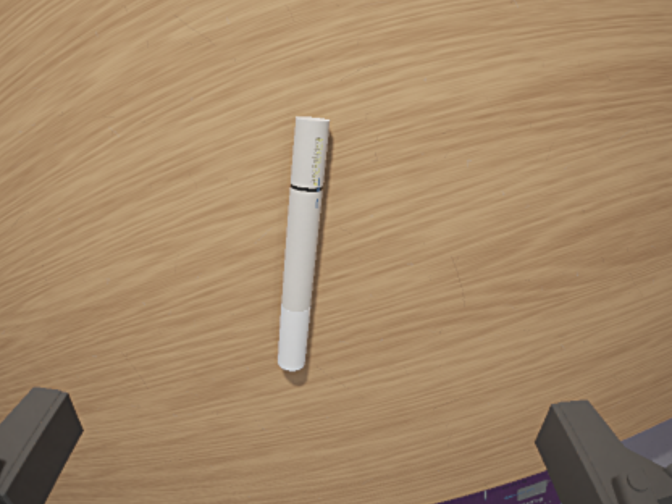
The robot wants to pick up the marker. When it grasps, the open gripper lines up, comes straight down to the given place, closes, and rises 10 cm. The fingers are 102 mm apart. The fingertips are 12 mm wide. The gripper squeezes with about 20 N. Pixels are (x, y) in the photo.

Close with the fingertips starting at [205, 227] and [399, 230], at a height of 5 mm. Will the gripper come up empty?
No
